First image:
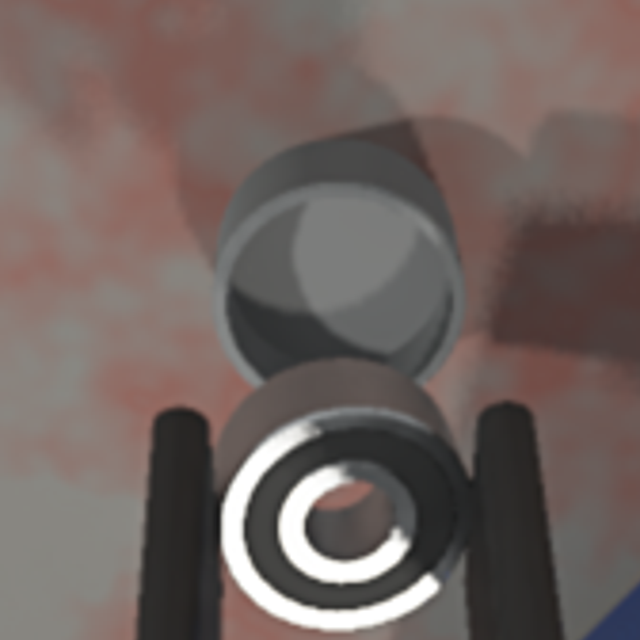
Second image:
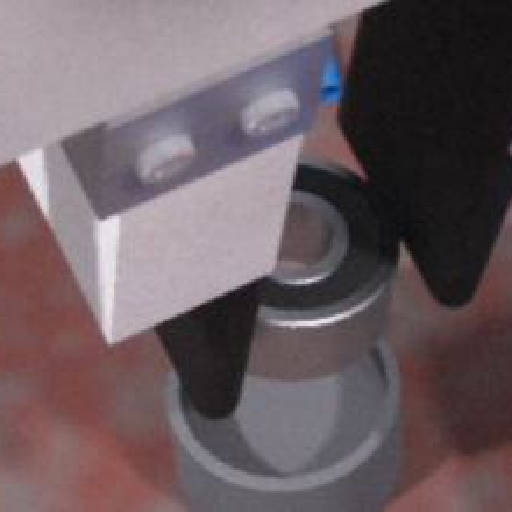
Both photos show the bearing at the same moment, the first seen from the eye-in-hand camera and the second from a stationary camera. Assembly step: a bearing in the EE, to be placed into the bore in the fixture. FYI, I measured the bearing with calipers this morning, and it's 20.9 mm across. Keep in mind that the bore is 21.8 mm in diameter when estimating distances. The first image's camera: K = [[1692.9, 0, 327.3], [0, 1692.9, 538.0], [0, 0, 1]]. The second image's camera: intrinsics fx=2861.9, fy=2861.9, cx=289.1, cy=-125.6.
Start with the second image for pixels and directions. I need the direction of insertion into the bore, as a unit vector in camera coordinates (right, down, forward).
[0.04, 0.67, 0.74]

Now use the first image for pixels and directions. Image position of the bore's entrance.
(339, 305)

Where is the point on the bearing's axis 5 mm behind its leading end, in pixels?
(342, 499)

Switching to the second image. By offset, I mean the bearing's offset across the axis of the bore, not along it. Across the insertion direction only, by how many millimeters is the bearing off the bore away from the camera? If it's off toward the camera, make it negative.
-4.4 mm

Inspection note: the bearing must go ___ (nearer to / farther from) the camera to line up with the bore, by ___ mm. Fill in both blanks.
Farther from, 4.4 mm

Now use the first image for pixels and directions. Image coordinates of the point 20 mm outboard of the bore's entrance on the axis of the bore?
(342, 404)

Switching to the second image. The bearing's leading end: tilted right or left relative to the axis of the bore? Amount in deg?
Left, 6.6°

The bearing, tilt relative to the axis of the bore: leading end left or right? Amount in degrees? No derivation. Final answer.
Left, 6.6°

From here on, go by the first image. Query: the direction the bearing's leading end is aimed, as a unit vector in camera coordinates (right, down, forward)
[-0.14, -0.53, 0.84]

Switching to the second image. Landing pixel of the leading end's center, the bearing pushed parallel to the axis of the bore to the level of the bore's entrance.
(295, 421)

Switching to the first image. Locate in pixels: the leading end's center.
(333, 469)

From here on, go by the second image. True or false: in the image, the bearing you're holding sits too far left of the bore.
False

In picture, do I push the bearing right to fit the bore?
No

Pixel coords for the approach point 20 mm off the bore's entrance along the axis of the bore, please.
(274, 276)

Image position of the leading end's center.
(285, 292)

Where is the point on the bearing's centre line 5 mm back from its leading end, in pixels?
(288, 260)

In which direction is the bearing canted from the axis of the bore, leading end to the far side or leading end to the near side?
Near side

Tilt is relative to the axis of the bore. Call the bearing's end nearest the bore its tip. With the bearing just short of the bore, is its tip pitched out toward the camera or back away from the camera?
Out toward the camera

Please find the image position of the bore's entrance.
(283, 385)

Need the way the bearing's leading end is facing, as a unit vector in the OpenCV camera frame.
[-0.07, 0.71, 0.70]

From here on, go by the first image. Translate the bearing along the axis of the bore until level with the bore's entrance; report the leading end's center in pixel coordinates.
(330, 347)
